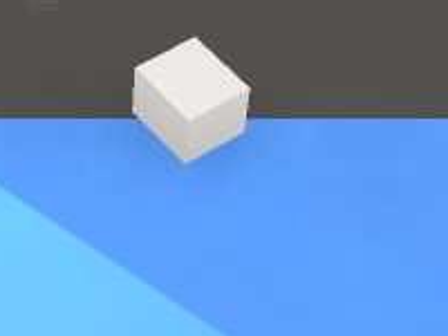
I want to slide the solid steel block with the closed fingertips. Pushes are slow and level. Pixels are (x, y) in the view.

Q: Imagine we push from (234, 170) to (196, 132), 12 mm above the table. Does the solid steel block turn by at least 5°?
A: Yes
